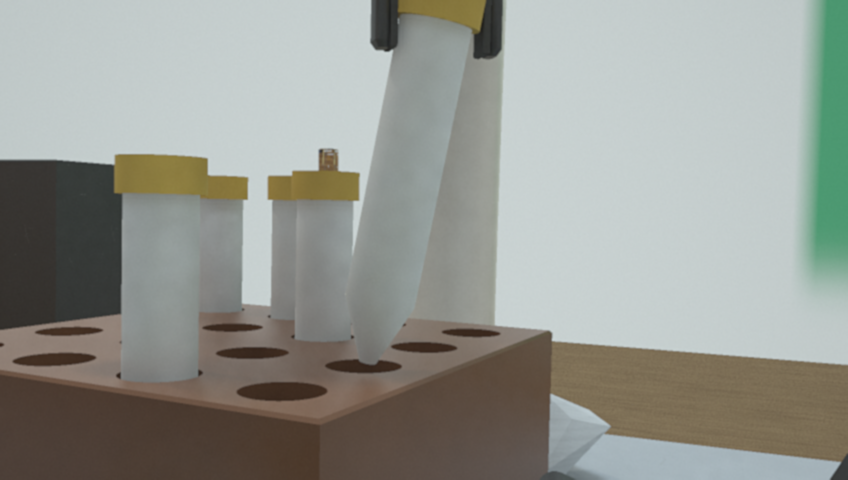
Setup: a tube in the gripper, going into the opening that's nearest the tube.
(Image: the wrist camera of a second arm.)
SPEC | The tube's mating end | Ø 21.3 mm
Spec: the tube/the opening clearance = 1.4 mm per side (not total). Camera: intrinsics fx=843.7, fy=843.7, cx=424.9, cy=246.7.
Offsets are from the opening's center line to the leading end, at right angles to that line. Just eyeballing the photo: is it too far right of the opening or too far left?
It's too far right.
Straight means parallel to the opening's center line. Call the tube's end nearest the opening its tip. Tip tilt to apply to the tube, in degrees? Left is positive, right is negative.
-9.9°
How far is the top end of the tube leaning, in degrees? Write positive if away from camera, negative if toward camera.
-5.3°
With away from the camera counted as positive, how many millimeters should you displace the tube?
8.0 mm
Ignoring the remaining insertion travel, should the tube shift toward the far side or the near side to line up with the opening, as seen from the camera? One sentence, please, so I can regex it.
It should shift toward the far side.
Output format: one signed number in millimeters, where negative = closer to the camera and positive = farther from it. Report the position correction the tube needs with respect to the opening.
8.0
